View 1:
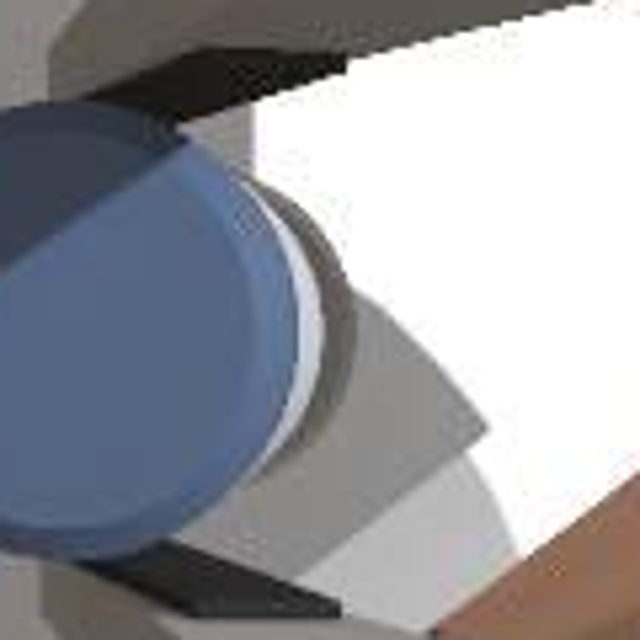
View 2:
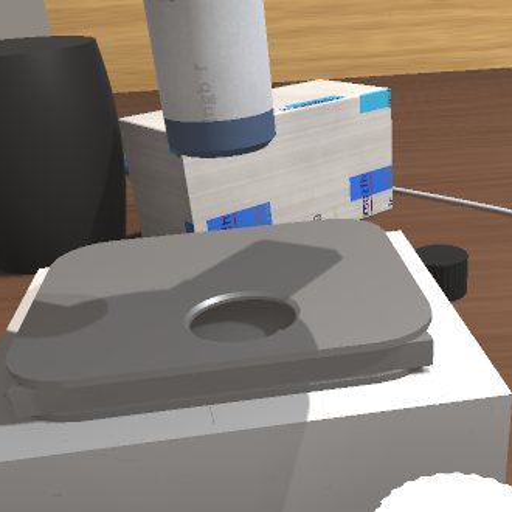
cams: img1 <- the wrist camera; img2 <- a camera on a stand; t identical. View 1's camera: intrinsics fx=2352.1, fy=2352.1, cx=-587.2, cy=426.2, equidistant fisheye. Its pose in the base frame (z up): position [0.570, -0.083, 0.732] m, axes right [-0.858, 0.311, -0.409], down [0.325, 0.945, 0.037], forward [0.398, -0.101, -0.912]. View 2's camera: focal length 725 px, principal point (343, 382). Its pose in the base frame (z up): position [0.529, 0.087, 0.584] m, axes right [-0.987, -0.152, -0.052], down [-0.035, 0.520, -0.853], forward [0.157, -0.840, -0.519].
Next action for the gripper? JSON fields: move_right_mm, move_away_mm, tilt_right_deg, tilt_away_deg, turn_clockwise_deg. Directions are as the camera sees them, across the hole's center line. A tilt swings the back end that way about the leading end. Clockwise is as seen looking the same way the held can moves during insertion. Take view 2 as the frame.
{"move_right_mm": -1.1, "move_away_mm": 1.1, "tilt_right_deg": 0, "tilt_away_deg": 0, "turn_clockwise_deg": 0}
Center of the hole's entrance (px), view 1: (194, 330)
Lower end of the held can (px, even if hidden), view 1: (162, 332)
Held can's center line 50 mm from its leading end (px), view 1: (76, 330)
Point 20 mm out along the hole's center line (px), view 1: (175, 330)
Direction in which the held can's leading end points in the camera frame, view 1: [0.41, -0.04, 0.91]
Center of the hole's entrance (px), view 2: (242, 314)
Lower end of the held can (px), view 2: (223, 146)
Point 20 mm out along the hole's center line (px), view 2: (232, 247)
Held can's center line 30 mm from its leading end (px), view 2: (205, 10)
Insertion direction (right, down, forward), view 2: [0.05, 0.85, 0.52]
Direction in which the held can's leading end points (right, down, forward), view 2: [0.05, 0.85, 0.52]
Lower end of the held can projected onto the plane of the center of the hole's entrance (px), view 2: (246, 316)
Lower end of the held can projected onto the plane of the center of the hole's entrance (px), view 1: (210, 333)
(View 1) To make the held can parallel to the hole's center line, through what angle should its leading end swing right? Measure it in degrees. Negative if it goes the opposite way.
0
